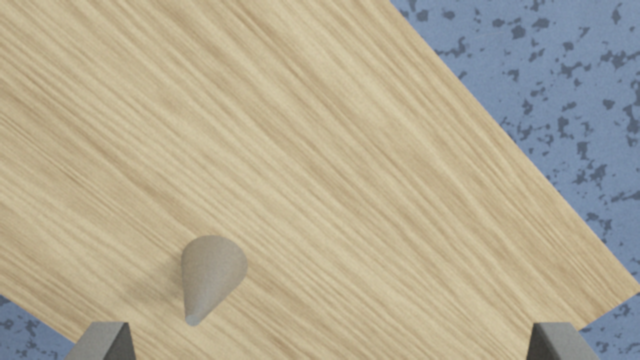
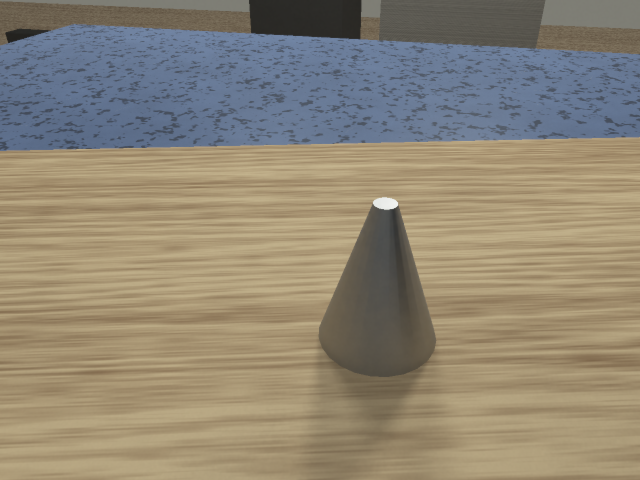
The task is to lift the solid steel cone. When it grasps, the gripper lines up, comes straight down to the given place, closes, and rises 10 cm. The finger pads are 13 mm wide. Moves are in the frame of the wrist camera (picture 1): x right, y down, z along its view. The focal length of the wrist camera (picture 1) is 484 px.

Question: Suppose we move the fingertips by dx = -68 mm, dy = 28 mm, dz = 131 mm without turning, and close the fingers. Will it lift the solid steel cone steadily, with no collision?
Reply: Yes.
